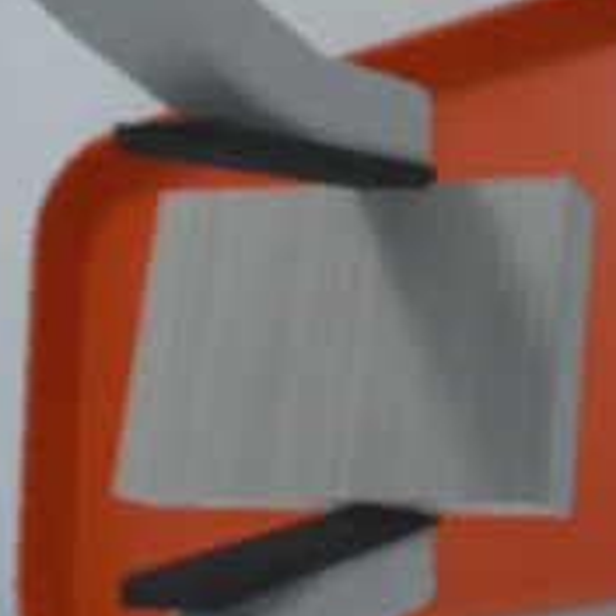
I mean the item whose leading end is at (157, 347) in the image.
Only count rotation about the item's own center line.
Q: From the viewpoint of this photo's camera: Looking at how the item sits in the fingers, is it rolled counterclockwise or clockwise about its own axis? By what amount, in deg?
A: 16° clockwise

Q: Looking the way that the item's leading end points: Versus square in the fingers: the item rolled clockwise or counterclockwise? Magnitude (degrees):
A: 16° clockwise
